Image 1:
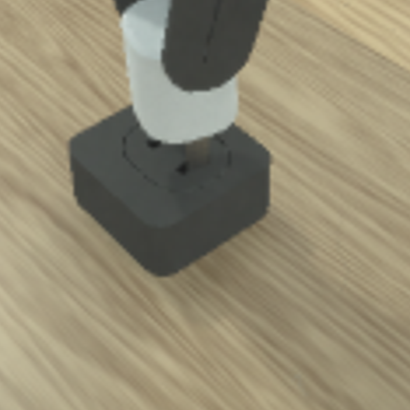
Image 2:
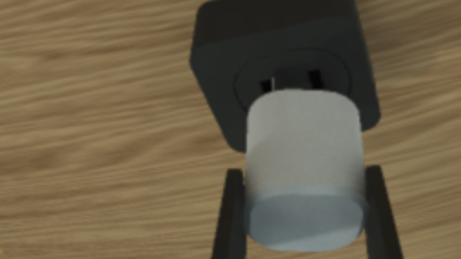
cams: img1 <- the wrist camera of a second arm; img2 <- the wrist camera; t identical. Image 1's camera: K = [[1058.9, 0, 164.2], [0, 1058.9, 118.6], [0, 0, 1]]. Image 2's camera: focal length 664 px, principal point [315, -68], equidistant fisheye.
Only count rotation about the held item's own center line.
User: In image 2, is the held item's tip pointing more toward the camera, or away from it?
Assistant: away
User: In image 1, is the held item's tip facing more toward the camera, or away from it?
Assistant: away
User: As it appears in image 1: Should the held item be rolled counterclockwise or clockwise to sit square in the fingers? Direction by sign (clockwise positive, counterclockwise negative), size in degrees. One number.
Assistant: -6
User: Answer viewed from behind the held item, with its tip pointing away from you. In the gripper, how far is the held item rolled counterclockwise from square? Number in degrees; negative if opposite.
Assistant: -6
